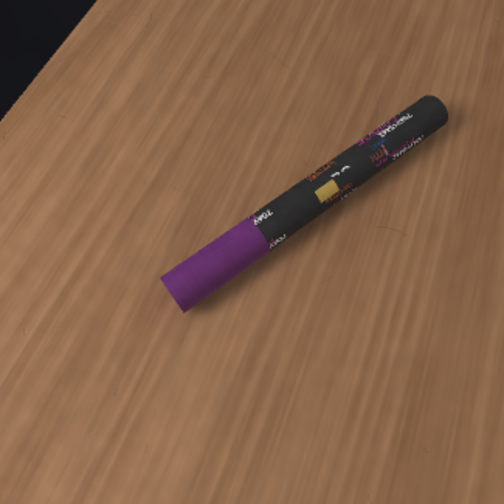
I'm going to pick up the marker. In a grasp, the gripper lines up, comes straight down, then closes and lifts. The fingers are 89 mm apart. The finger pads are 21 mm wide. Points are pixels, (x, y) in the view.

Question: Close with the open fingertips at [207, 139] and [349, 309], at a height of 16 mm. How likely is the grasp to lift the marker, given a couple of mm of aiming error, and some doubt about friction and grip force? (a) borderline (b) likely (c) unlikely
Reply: c
